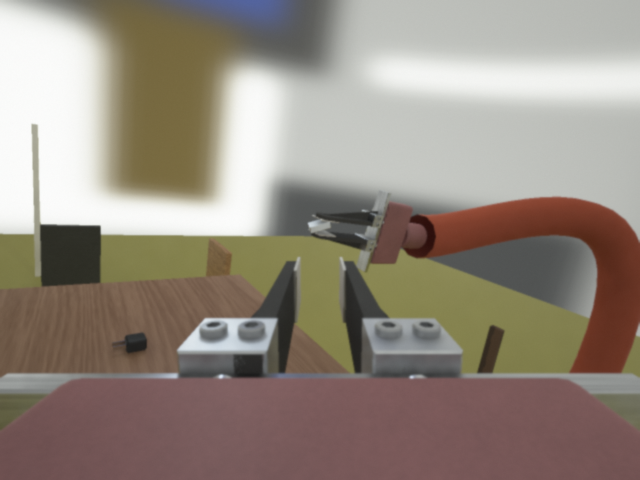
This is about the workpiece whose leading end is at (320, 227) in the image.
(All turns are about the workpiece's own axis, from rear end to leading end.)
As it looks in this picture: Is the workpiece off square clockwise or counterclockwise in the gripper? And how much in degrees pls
Counterclockwise, 29°
